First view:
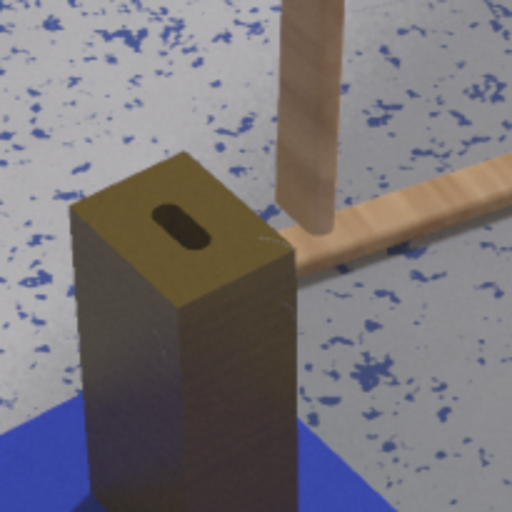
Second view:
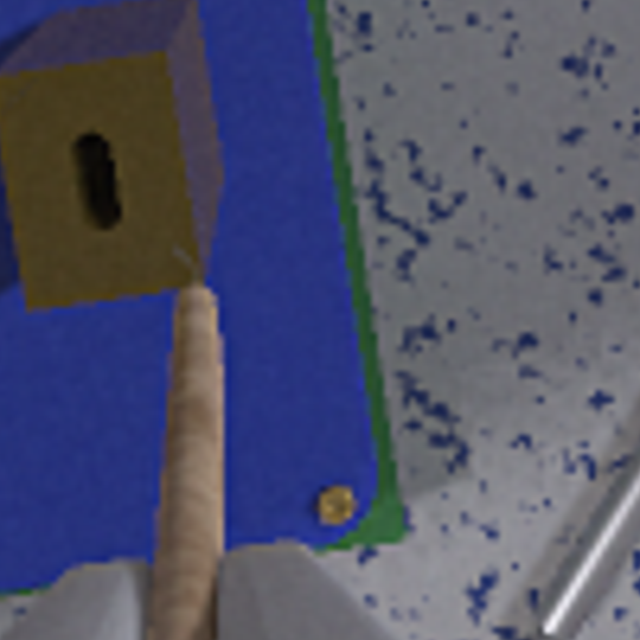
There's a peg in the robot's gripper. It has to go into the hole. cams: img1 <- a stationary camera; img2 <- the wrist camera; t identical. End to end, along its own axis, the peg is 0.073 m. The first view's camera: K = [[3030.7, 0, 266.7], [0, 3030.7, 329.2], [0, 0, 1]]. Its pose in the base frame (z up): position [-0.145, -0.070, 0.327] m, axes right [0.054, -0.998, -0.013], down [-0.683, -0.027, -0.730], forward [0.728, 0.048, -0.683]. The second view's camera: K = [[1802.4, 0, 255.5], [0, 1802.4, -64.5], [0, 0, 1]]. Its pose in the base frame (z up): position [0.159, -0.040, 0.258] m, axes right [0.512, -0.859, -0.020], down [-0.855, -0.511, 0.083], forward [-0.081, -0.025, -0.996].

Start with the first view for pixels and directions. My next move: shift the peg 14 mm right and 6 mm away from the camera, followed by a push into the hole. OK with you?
No. That move goes the wrong way. Turn the peg 2.3° counterclockwise, as seen from its back end. Shift the peg 14 mm left and 6 mm away from the camera. Then slide it straight in.
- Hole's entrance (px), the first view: (181, 226)
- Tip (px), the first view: (304, 215)
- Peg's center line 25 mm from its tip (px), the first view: (311, 35)
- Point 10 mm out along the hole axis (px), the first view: (178, 160)
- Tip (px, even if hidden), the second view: (198, 334)
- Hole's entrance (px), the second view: (96, 182)
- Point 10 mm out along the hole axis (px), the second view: (83, 207)
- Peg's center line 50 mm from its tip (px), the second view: (191, 577)
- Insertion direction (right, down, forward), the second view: [0.02, -0.08, 1.00]
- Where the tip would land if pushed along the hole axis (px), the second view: (202, 311)
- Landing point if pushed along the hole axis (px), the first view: (304, 261)
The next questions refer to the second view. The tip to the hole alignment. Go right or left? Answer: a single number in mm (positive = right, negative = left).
-13
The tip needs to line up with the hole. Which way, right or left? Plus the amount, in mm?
Left, 13 mm
